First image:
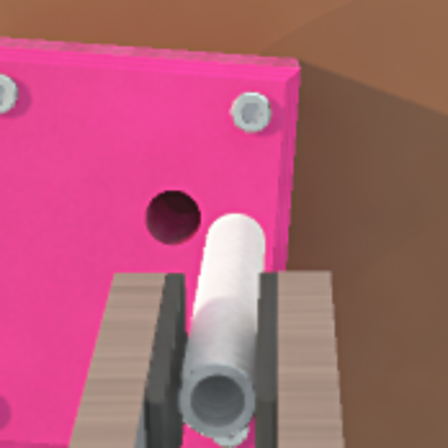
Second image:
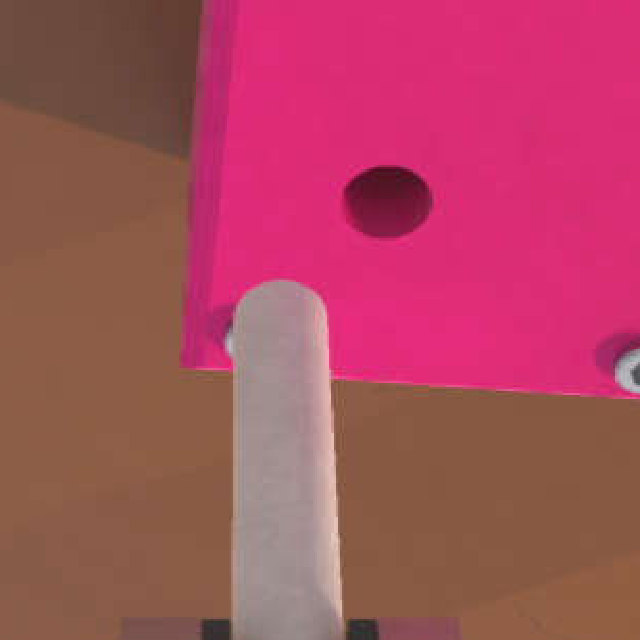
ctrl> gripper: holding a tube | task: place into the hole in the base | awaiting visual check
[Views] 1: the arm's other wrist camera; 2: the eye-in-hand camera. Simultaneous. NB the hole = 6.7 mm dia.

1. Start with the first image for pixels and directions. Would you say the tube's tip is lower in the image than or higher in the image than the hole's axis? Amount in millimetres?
lower, 0.7 mm
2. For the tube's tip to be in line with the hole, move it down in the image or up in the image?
up
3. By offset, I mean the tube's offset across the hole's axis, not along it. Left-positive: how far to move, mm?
7.8 mm
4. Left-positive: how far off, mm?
-7.8 mm
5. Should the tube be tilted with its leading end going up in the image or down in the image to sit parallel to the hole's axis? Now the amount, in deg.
down, 6°
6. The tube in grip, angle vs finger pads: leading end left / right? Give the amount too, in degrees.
0°
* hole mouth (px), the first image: (173, 217)
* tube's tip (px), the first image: (235, 242)
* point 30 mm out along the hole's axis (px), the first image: (155, 259)
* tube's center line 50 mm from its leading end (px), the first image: (217, 400)
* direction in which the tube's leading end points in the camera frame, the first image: [0.02, -0.15, 0.99]
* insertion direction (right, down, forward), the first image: [0.01, -0.05, 1.00]
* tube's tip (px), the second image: (280, 319)
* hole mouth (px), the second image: (386, 202)
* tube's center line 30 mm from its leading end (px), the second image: (287, 610)
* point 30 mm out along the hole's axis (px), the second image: (402, 489)
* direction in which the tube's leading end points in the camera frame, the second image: [0.00, -0.61, 0.79]
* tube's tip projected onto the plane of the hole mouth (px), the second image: (280, 193)
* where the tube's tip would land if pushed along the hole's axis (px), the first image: (238, 223)
